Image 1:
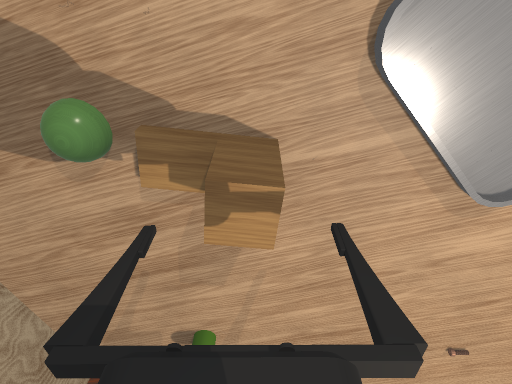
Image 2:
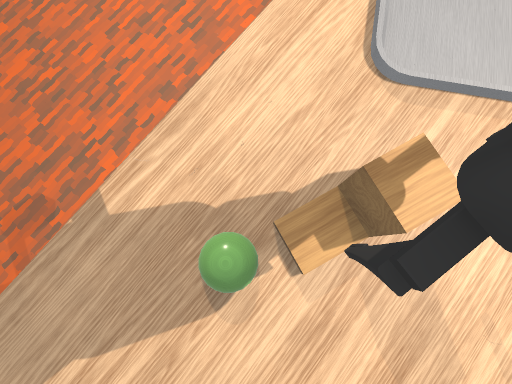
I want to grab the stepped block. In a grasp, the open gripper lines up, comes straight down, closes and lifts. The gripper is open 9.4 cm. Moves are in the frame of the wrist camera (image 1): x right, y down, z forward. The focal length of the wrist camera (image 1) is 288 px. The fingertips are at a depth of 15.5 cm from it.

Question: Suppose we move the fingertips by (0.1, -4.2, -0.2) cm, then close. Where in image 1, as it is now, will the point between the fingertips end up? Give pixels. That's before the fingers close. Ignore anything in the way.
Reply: (244, 147)

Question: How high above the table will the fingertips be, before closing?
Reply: 4.0 cm

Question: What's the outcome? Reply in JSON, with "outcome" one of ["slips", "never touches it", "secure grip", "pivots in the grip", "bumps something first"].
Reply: {"outcome": "never touches it"}
